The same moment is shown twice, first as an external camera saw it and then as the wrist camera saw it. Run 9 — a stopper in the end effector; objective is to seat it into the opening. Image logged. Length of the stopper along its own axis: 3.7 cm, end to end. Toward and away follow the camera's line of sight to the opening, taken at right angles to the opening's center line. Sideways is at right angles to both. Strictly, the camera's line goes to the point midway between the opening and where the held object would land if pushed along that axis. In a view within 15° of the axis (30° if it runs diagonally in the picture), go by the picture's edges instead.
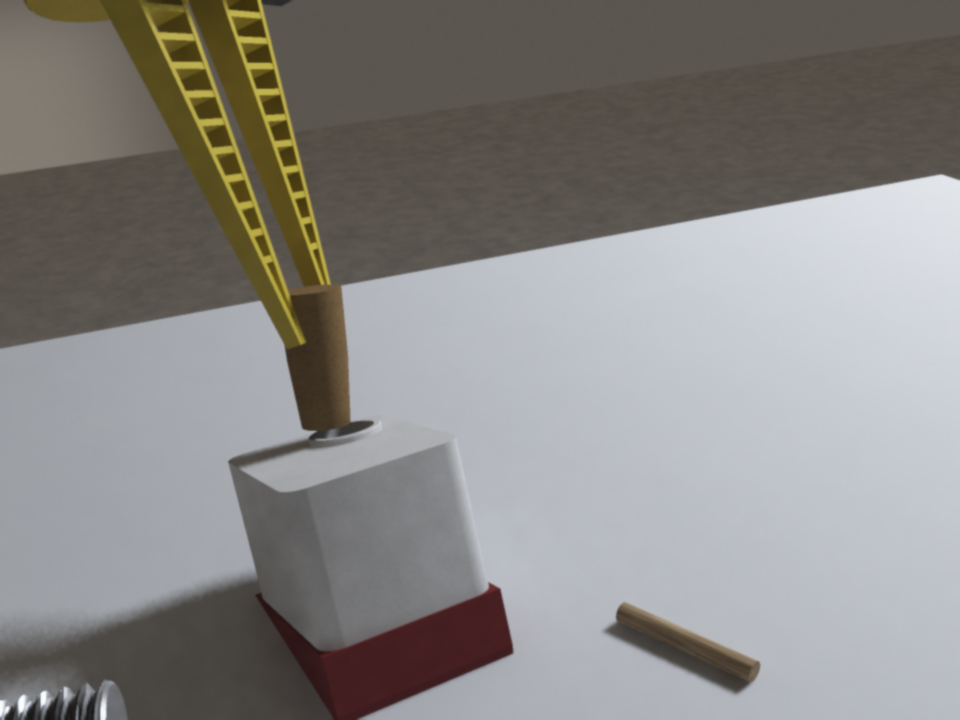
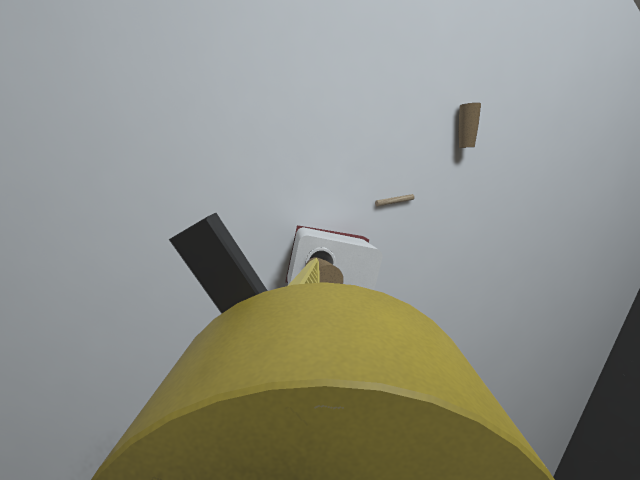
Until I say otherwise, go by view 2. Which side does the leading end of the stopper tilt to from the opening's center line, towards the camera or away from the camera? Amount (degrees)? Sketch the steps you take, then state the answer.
Leading end at (315, 267)
30 mm back along its center line: (325, 277)
If it were straight, that would be at (320, 281)
The difference has a component of 1.3 px towards the camera
At about 1.71 px/mm, that's 1.3 / 1.71 = 0.8 mm
Its rear end leans asin(0.8 / 30) = 2° that way, so its leading end points away from the camera
Answer: 2 deg away
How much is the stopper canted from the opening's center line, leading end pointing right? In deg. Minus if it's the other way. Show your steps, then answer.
Leading end at (315, 267)
30 mm back along its center line: (325, 277)
If it were straight, that would be at (320, 281)
The difference has a component of 5.9 px right
At about 1.79 px/mm, that's 5.9 / 1.79 = 3.3 mm
Its rear end leans asin(3.3 / 30) = 6° that way, so its leading end points left
Answer: -6
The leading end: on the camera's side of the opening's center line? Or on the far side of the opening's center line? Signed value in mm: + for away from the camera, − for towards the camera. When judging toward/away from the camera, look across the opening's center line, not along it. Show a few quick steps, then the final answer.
View 2: leading end at (315, 267), opening at (321, 262)
View 1: leading end at (326, 424), opening at (344, 429)
Let g be the gap along the axis, d the offset away from view 2's camera, and s the offset to the right in view 2
s ≈ -4.9 mm
In view 2 it looks 1.0 mm out along the axis: 0.28 g + 0.96 d + 0.04 s = 1.0
In view 1 it looks 2.5 mm out along the axis: 0.98 g - 0.15 d - 0.12 s = 2.5
Solving: g = 2.1 mm, d = 0.6 mm
Answer: 0.6
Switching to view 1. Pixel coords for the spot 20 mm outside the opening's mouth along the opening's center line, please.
(326, 357)
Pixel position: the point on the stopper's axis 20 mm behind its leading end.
(316, 351)
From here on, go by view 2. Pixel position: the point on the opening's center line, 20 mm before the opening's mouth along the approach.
(325, 271)
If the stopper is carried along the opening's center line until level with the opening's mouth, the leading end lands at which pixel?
(314, 266)
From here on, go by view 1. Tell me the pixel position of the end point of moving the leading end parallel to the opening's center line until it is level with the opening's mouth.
(328, 431)
